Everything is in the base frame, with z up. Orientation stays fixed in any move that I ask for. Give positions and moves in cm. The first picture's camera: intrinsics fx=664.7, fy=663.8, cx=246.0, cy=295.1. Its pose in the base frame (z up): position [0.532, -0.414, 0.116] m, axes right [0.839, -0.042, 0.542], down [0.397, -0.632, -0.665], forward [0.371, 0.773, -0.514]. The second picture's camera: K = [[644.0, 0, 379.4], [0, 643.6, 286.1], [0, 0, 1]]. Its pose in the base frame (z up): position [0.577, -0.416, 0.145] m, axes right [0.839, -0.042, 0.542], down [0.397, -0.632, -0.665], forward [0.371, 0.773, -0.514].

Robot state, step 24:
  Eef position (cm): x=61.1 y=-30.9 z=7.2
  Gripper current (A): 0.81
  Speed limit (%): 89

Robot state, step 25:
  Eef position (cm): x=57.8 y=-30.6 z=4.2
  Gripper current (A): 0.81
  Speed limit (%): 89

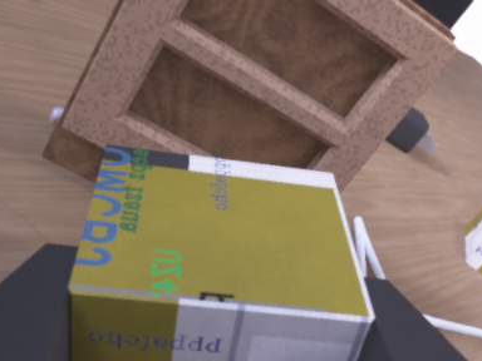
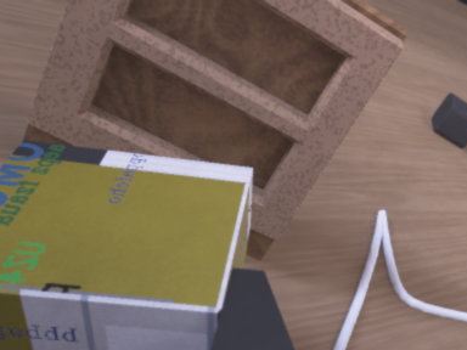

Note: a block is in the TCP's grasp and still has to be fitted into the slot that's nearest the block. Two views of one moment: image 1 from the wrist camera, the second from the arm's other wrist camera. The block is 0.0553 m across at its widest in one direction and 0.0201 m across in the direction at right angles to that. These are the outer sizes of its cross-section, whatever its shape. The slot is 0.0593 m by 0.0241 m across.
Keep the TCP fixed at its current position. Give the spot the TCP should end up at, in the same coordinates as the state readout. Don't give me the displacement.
x=57.8 y=-30.6 z=4.2
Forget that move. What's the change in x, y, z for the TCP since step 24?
x=-3.3 y=0.3 z=-3.0
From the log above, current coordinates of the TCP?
x=57.8 y=-30.6 z=4.2
